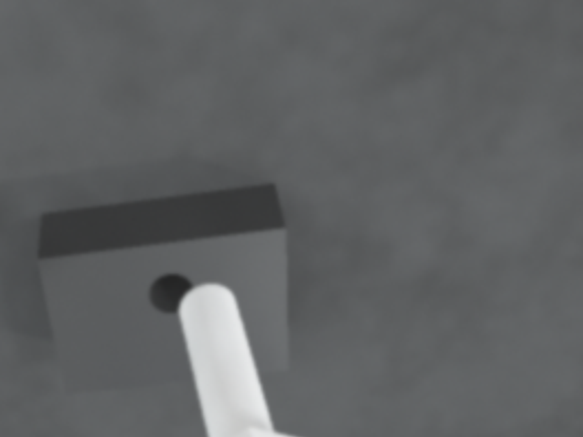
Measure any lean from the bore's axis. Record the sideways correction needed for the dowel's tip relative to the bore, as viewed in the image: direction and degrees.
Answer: Right, 5°
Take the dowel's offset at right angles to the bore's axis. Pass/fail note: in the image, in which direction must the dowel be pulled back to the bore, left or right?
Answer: Left
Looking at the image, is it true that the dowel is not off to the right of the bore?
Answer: No
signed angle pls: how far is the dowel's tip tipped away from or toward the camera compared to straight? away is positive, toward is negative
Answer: -5°
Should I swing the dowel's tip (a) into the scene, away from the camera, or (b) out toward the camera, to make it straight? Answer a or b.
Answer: a
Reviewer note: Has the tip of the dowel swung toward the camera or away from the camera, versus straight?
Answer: The tip has swung 5° toward the camera.
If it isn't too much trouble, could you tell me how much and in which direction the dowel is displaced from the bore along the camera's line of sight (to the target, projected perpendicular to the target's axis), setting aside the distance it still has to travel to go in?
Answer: 27.4 mm toward the camera
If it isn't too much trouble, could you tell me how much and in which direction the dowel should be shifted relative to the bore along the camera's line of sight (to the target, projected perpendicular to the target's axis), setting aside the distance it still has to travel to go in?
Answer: 27.4 mm away from the camera
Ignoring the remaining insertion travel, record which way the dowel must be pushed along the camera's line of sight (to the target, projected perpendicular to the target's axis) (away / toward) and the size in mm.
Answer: Away, 27.4 mm
